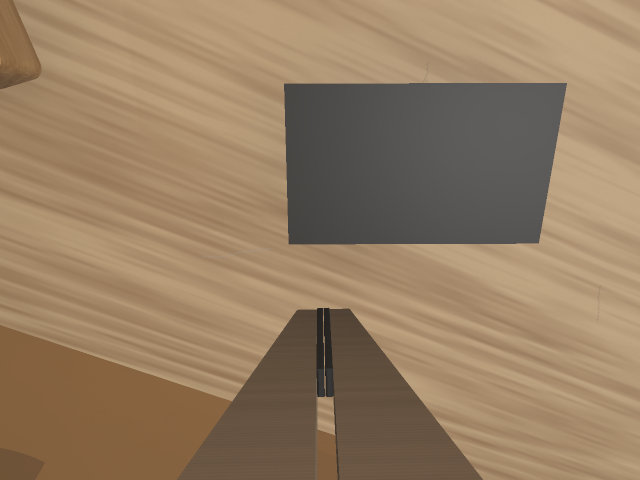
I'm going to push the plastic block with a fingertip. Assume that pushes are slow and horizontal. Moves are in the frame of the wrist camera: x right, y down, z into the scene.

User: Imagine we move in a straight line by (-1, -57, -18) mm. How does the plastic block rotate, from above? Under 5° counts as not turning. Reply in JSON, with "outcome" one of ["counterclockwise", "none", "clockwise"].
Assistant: {"outcome": "clockwise"}

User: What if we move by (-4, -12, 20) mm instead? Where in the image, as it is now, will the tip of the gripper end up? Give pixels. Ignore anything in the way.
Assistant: (311, 273)

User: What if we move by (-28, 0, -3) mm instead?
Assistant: (233, 320)
